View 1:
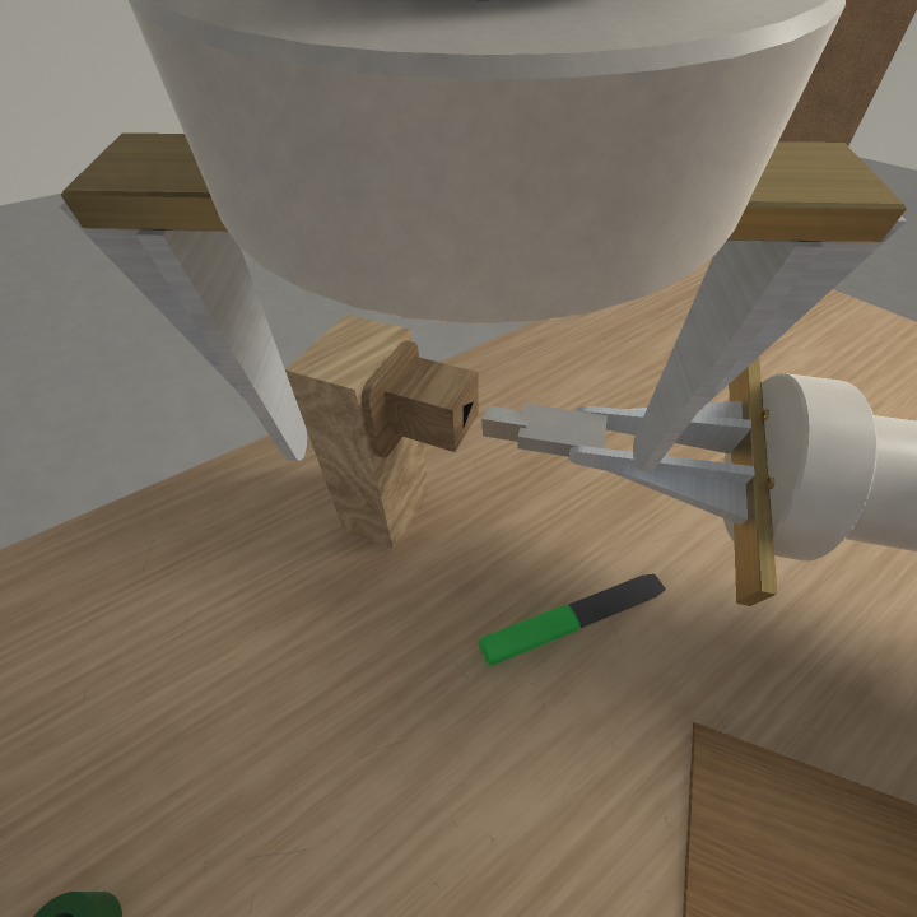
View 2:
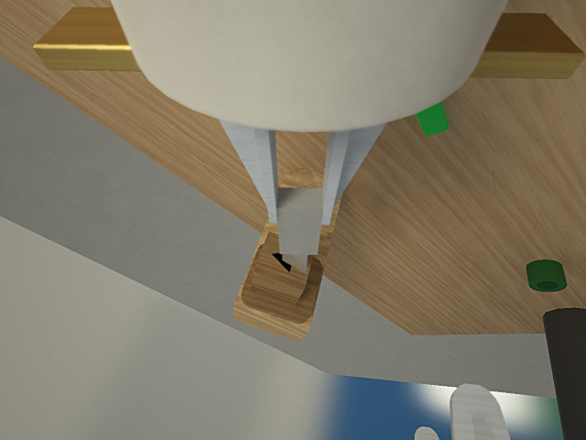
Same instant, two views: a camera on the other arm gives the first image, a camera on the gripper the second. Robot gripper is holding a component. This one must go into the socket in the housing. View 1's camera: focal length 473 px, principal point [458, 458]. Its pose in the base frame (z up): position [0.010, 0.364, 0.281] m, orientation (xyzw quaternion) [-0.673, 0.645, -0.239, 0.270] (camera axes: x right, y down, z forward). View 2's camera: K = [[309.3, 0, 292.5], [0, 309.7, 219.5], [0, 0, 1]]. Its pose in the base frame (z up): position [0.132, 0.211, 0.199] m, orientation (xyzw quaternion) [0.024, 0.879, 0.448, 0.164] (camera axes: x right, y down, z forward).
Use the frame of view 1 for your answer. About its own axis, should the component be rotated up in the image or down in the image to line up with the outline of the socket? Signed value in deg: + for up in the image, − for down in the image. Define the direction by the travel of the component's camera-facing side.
+13
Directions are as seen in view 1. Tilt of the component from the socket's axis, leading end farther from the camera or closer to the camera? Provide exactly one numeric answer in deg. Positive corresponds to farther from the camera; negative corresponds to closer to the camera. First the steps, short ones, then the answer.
If it were straight, the component would be seen about 75° from end-on
It's seen about 82° from end-on
Its back end leans 82 - 75 = 7° farther from the camera, so its leading end points closer to the camera
=> -7
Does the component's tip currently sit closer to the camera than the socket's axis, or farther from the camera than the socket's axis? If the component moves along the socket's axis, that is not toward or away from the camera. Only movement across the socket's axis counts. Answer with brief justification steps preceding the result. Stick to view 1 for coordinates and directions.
View 1: leading end at [484, 420], socket at [466, 412]
View 2: leading end at [298, 261], socket at [285, 258]
Let g be the gap along the axis, d the offset away from view 1's camera, and s the offset downward in view 1
s ≈ 1.4 mm
In view 1 it looks 9.3 mm out along the axis: 0.95 g + 0.3 d = 9.3
In view 2 it looks 7.2 mm across the axis (right is positive): -0.72 d + 0.7 s = 7.2
Solving: g = 12.5 mm, d = -8.6 mm
=> Closer
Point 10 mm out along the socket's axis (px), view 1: [484, 417]
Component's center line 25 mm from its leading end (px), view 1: [534, 428]
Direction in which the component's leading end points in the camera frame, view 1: [-0.97, -0.17, 0.18]
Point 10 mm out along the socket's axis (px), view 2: [288, 251]
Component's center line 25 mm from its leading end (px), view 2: [299, 238]
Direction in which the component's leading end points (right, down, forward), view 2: [0.00, 0.57, 0.82]
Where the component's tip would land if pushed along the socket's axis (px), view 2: [294, 269]
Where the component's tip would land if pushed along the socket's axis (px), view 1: [460, 413]
